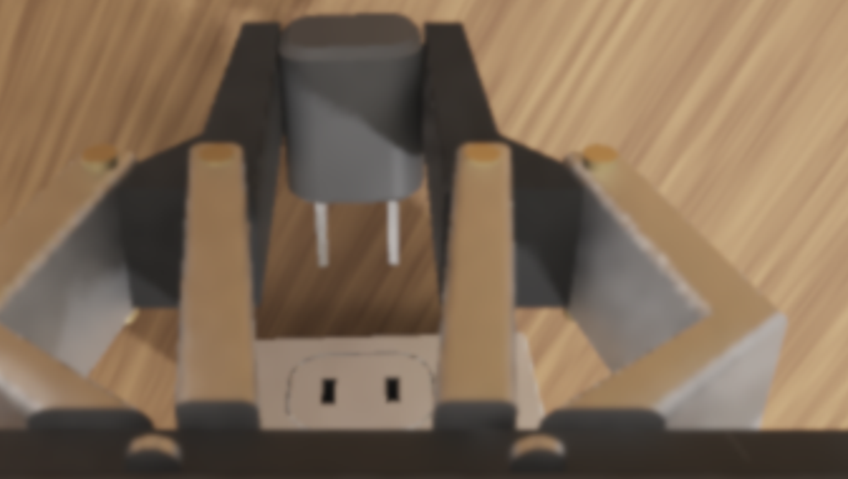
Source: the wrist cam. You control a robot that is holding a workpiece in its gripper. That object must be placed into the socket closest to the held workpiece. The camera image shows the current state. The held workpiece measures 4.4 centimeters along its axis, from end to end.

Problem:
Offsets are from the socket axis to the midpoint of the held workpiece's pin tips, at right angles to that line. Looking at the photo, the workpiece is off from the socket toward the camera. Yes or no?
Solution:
Yes

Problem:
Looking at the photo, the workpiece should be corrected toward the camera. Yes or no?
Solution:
No
